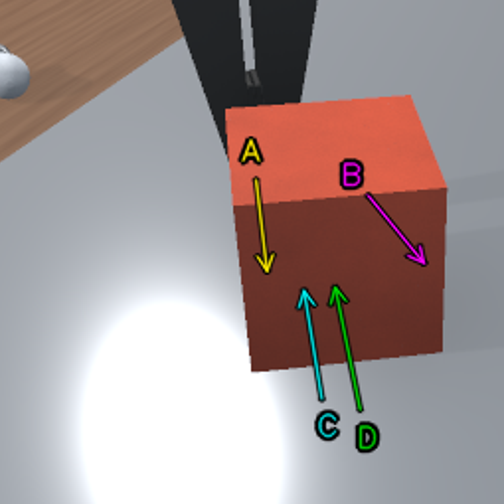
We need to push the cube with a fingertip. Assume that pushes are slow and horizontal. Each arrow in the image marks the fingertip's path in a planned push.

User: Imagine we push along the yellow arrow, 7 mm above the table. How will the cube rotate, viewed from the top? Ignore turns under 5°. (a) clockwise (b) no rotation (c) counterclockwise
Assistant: c
